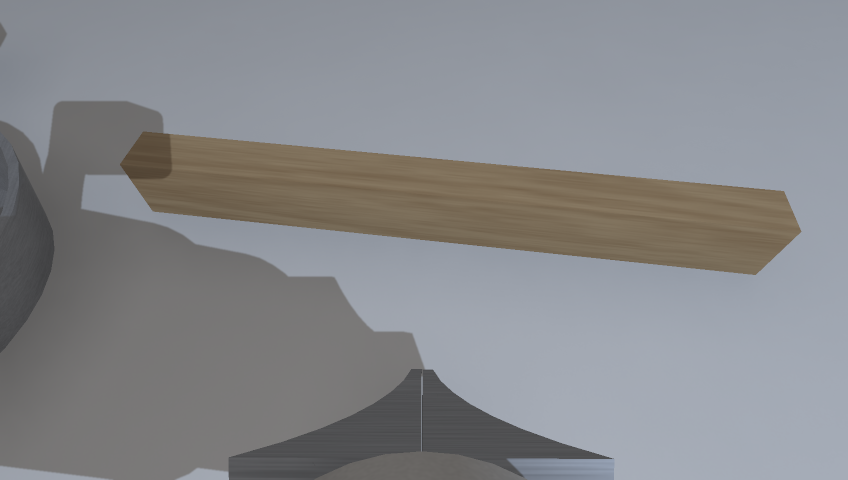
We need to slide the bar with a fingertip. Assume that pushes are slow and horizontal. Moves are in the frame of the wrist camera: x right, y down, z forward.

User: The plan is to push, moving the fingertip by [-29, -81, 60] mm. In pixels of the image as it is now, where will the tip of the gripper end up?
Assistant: [358, 171]

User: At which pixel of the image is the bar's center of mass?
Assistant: [444, 202]

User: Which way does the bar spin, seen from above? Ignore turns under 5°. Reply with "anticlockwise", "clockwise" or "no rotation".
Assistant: clockwise

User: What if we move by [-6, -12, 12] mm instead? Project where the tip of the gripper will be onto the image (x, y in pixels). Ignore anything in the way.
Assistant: [404, 349]

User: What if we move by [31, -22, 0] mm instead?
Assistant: [517, 325]

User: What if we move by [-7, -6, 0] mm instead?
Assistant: [401, 374]

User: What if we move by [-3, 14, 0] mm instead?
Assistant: [412, 435]
